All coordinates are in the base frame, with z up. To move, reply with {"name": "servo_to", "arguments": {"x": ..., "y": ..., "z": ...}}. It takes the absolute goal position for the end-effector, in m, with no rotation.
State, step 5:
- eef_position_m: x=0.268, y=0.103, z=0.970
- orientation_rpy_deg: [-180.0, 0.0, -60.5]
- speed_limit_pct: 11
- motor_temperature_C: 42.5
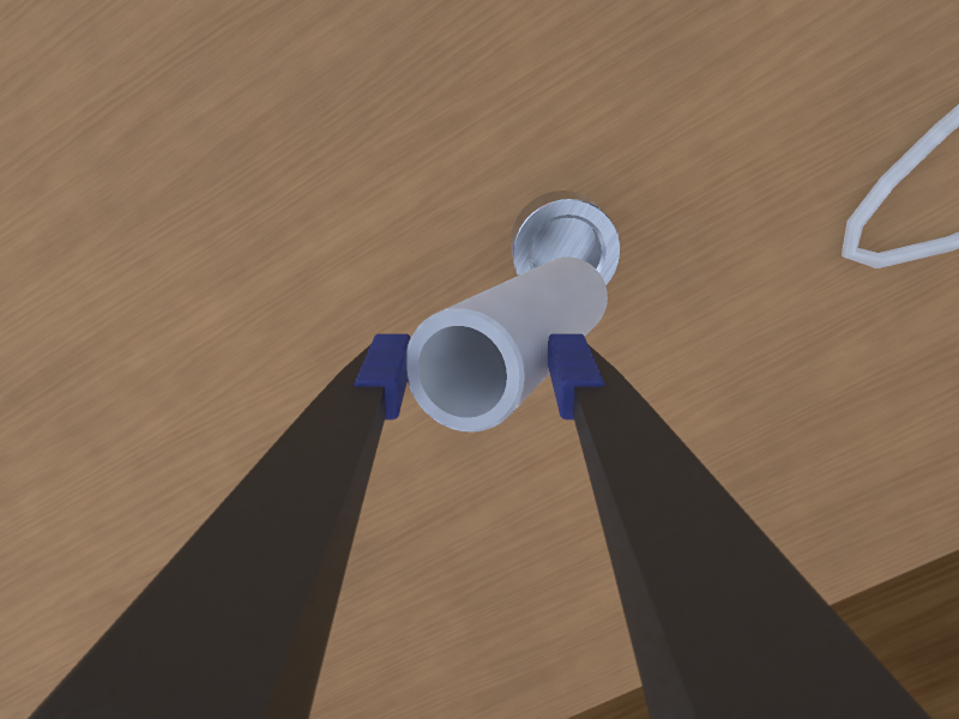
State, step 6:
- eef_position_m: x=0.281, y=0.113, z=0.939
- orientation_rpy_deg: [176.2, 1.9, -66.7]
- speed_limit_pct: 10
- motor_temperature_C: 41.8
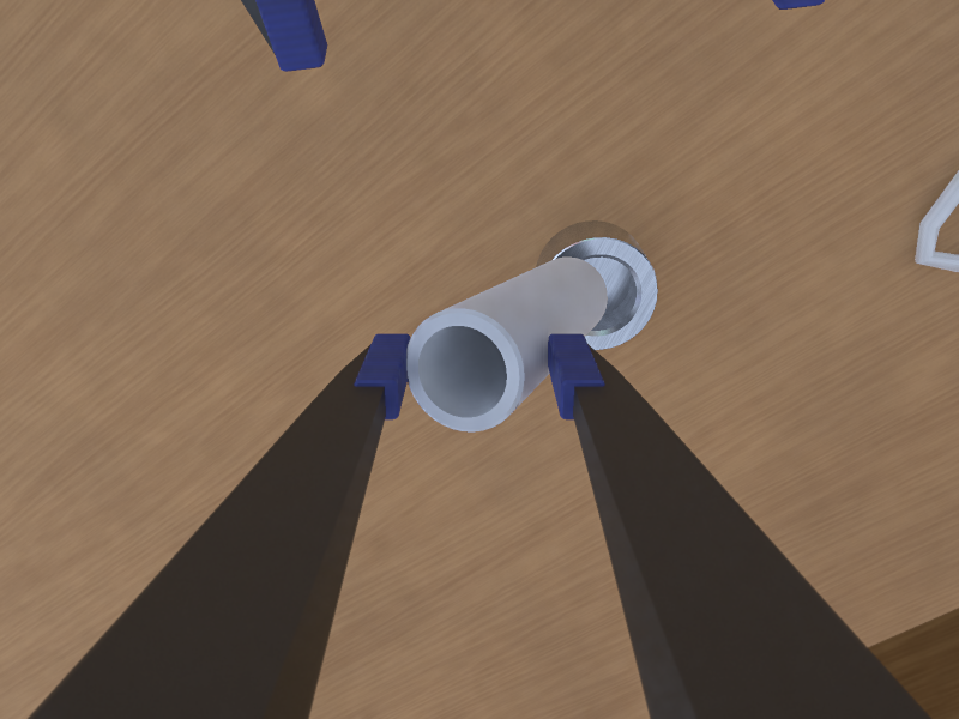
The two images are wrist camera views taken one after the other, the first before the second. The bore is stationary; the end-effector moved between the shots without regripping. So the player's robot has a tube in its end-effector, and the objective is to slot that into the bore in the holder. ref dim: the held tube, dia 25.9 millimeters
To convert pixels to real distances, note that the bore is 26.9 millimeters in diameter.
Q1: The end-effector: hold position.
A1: {"name": "servo_to", "arguments": {"x": 0.281, "y": 0.113, "z": 0.939}}

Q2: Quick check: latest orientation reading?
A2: [176.2, 1.9, -66.7]

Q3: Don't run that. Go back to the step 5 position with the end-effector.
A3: {"name": "servo_to", "arguments": {"x": 0.268, "y": 0.103, "z": 0.970}}
